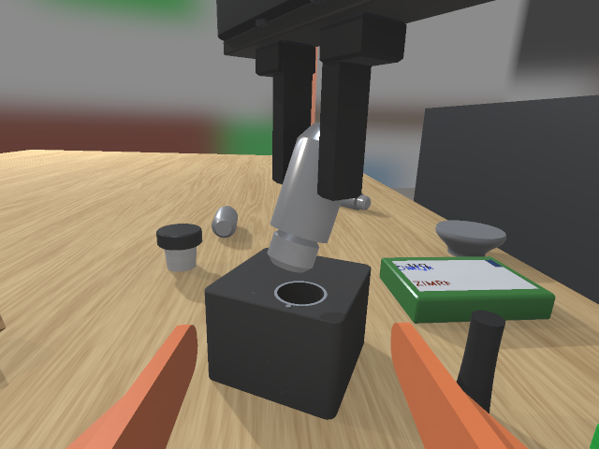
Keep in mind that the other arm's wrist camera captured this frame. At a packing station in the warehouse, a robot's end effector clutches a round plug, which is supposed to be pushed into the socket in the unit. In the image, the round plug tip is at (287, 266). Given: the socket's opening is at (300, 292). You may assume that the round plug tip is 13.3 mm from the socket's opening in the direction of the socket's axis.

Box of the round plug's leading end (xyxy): [272, 260, 303, 272]
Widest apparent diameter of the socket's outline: 47 px
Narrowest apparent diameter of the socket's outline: 22 px
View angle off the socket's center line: 63°
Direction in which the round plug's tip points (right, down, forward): [-0.31, 0.95, 0.10]
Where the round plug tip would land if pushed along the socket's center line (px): (287, 296)

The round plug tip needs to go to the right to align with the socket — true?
Yes

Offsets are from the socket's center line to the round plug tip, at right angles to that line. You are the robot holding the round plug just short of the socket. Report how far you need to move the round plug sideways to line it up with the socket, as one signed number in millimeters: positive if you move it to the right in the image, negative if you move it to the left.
+5.5 mm

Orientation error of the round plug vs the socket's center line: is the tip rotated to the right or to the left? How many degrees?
Left, 16°

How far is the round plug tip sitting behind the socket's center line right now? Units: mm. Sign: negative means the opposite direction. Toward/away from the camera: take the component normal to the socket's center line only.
-3.8

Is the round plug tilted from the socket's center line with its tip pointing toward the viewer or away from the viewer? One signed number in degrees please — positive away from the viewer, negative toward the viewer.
-11

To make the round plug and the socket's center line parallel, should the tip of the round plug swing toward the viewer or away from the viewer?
Away
